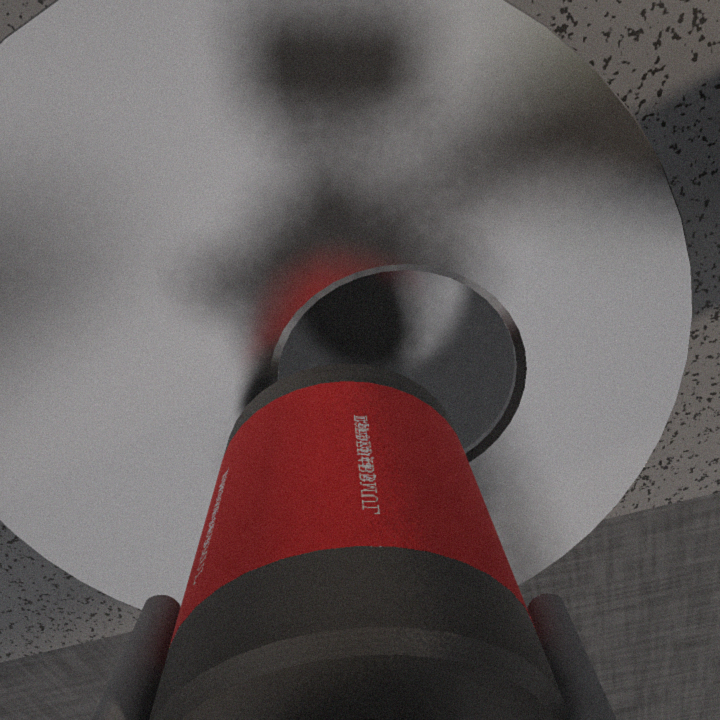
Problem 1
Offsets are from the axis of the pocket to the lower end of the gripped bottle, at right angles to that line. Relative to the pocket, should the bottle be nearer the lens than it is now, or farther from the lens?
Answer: Nearer
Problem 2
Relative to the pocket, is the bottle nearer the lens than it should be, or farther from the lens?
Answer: Farther
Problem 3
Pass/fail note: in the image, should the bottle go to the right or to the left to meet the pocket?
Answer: To the right
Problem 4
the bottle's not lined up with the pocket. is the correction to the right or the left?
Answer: to the right
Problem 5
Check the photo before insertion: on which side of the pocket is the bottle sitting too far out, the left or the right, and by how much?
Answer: The left, 16.0 mm
